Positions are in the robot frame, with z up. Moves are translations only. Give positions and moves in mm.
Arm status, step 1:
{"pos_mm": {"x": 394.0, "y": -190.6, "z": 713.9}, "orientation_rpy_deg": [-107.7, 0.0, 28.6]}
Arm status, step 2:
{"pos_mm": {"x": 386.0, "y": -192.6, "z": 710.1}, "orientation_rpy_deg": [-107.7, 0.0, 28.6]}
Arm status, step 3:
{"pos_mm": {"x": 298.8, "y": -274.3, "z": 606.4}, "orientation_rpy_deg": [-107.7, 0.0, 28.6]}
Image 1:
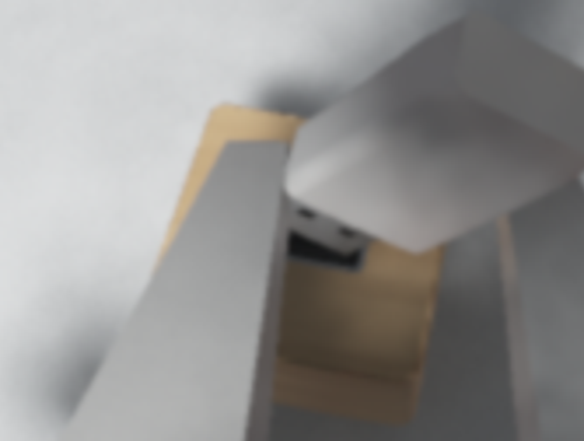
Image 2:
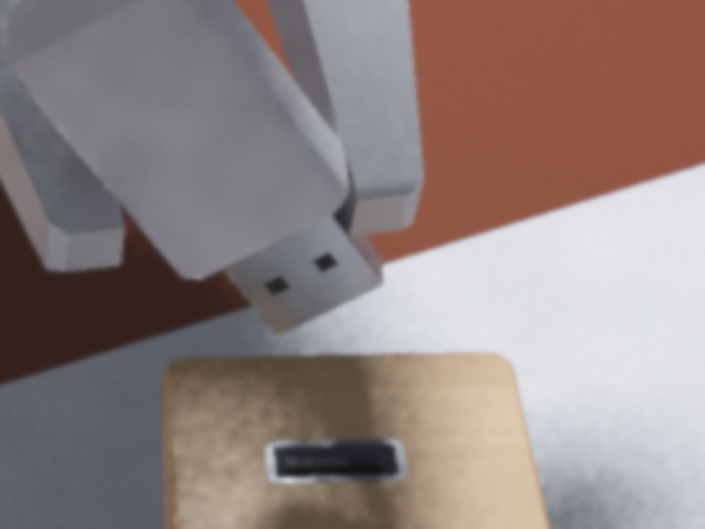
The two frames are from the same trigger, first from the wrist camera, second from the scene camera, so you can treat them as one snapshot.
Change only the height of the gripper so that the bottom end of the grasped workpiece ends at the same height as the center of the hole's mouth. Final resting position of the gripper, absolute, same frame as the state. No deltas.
{"x": 298.8, "y": -274.3, "z": 588.7}
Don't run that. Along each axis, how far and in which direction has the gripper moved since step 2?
{"x": -87.2, "y": -81.7, "z": -103.7}
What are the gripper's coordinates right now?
{"x": 298.8, "y": -274.3, "z": 606.4}
